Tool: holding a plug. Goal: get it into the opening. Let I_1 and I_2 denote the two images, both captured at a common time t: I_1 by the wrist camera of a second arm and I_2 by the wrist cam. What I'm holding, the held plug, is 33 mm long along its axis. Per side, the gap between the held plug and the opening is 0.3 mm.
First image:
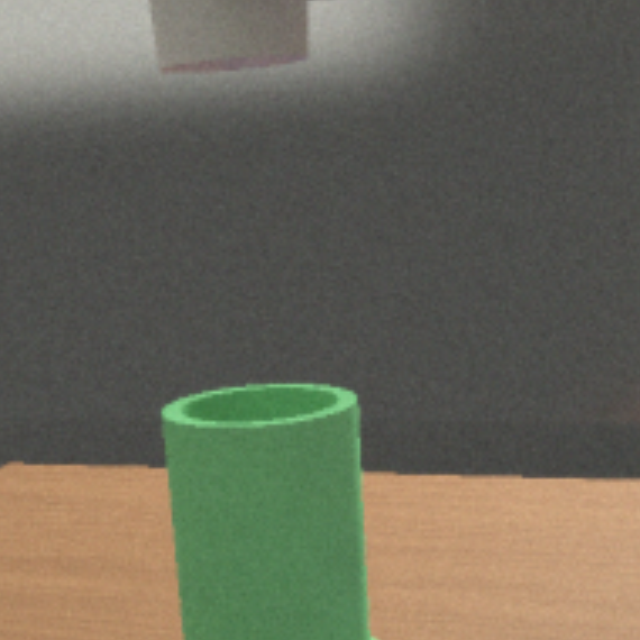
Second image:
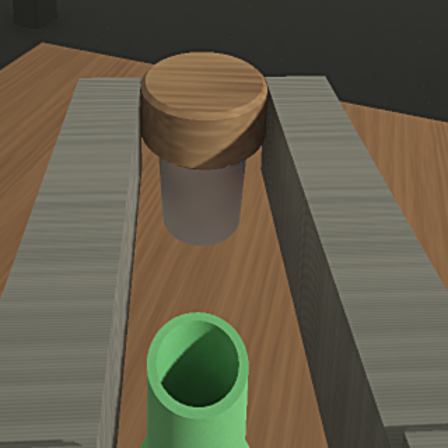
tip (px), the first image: [233, 64]
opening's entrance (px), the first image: [259, 403]
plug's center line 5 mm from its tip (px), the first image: [230, 18]
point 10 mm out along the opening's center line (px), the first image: [253, 323]
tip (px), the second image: [201, 214]
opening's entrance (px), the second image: [197, 360]
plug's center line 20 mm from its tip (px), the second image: [202, 133]
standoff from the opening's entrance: 40.0 mm
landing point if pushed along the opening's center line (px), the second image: [197, 360]
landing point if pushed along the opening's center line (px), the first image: [258, 403]

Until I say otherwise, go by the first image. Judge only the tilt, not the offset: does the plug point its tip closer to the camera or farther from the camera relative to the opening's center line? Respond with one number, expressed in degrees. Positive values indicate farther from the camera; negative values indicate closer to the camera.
0

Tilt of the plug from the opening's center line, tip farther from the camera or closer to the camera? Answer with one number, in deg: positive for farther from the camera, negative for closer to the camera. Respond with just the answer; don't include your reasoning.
0

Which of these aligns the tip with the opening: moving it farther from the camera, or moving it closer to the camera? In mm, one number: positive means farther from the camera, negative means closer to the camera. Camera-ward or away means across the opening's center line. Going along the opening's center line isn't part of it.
0.0

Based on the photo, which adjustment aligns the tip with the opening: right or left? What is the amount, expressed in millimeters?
0.1 mm right
